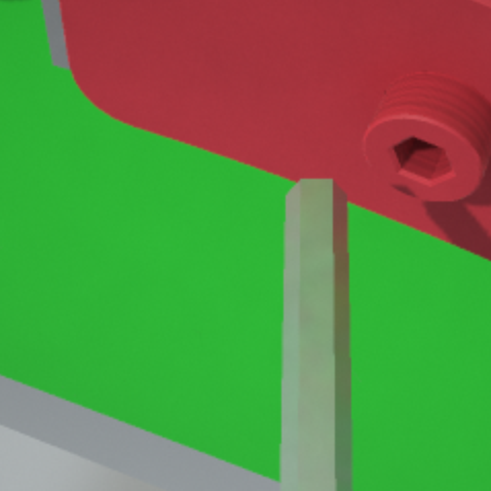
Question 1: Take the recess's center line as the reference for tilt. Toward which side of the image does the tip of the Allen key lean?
Left
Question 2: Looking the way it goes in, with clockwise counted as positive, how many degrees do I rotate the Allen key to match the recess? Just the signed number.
+7.8
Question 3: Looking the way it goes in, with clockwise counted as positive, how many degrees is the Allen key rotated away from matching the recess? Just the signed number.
-7.8
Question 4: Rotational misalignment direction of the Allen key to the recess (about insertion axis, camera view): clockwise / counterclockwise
counterclockwise
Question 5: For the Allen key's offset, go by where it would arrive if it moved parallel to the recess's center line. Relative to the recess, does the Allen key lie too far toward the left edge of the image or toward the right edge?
It lies too far toward the left edge.
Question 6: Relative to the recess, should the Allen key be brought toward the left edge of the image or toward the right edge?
It should be brought toward the right edge.
